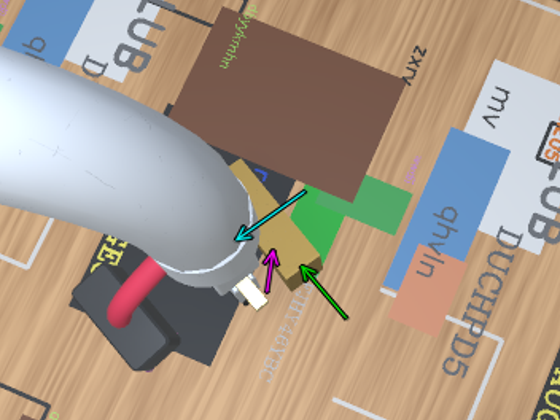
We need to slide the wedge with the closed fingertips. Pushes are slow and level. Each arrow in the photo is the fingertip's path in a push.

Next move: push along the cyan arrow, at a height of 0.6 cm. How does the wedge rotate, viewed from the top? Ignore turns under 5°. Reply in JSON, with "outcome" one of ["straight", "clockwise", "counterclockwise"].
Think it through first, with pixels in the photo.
The push goes from (304, 191) to (237, 239).
In the photo, it goes mostly left.
The center of mass is at (276, 236).
The push's line passes above the center of mass.
Pushing left, above the center of mass, turns it counterclockwise.
Answer: {"outcome": "counterclockwise"}
